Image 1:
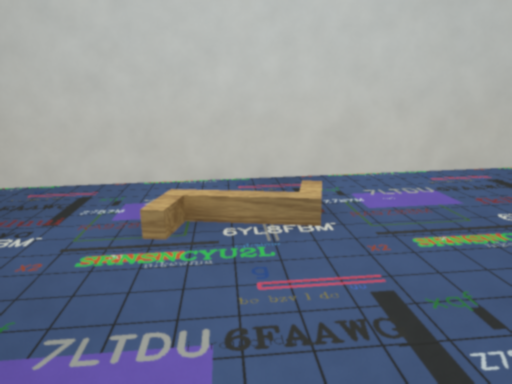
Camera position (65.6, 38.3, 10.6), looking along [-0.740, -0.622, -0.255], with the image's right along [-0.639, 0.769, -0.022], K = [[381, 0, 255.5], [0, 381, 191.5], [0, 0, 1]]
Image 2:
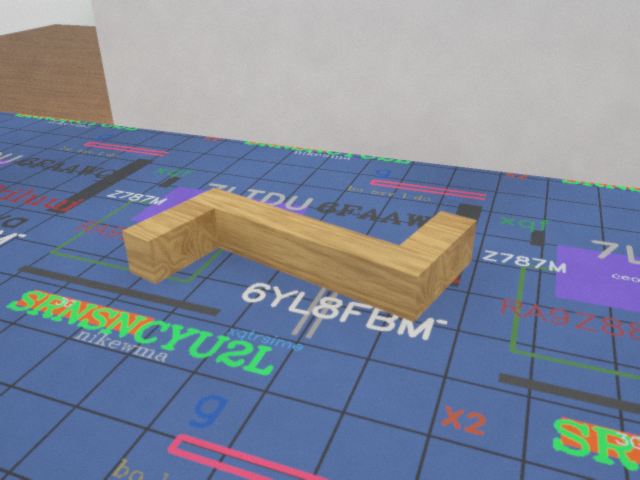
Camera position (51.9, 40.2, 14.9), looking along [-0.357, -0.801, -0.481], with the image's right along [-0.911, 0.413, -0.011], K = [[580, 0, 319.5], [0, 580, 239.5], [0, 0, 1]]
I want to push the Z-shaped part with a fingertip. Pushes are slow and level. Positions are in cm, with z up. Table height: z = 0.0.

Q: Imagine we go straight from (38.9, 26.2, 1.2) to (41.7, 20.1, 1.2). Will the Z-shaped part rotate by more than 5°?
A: No.
